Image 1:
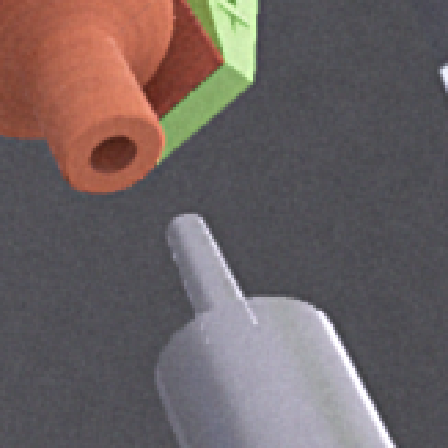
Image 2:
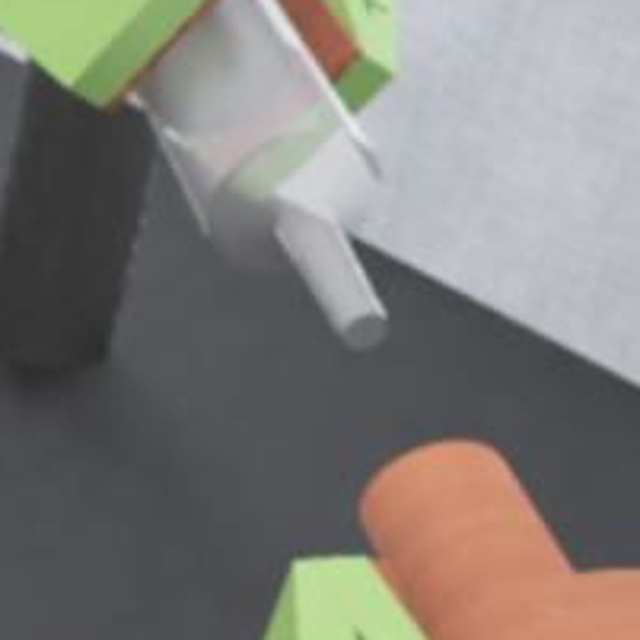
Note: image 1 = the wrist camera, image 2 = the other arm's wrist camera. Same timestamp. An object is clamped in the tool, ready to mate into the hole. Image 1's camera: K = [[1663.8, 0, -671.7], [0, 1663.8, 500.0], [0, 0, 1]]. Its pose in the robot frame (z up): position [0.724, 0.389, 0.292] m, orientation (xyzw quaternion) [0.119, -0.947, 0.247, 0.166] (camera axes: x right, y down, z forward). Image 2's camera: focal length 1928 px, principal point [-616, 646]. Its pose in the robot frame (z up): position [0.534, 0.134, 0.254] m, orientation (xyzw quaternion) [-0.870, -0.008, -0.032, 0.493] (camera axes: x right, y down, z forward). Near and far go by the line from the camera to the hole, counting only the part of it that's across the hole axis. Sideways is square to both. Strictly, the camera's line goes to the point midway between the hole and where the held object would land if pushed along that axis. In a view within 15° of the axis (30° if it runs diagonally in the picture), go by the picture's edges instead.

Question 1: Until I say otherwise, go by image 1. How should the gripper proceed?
Swing the object's rear end 2 degrees to the right, pivoting on its tip. Move the object 3 mm to the left and 1 mm further from the camera. Then push it straight in.

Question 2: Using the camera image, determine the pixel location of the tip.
[184, 228]

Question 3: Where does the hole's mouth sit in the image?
[113, 155]

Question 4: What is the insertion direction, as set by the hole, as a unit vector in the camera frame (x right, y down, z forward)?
[0.04, -0.71, 0.70]

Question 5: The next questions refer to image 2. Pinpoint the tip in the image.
[365, 331]

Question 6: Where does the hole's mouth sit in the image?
[430, 490]

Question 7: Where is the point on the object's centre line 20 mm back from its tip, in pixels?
[289, 197]

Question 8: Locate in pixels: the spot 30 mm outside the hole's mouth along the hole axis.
[295, 258]

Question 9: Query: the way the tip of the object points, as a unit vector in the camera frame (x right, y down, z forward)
[-0.04, 0.70, -0.72]

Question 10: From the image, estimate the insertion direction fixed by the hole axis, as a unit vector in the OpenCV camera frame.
[0.00, 0.72, -0.70]

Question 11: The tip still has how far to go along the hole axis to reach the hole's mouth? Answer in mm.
16 mm

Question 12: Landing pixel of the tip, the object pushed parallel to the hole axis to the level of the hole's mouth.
[443, 462]

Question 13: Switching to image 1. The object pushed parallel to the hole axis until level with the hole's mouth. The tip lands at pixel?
[134, 135]

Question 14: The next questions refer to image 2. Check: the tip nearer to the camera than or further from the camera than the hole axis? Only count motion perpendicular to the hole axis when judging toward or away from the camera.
Nearer
